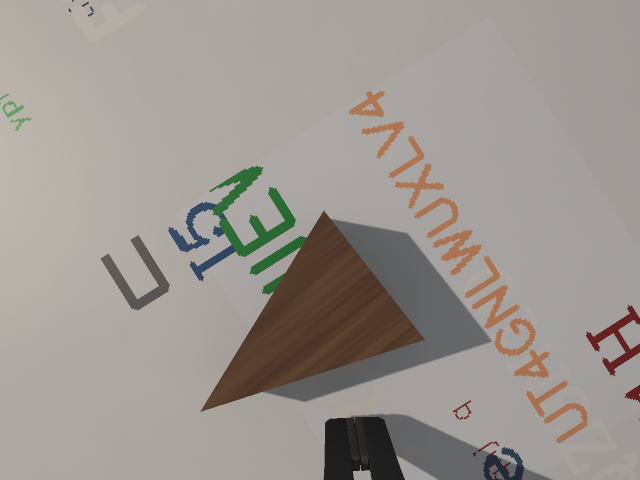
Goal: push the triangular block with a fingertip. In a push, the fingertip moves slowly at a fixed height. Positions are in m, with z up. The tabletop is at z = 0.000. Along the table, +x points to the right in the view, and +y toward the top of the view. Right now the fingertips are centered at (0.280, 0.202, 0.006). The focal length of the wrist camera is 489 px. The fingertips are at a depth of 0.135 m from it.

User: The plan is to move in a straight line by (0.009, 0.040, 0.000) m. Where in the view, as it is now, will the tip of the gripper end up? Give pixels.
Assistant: (386, 276)

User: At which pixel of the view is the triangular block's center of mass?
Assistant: (316, 313)

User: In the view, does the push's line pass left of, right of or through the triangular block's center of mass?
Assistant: Right of it

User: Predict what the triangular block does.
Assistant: It slides, and turns counterclockwise by about 35° (seen from above).

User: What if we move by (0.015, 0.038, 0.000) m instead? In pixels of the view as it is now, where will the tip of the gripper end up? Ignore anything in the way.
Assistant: (409, 284)
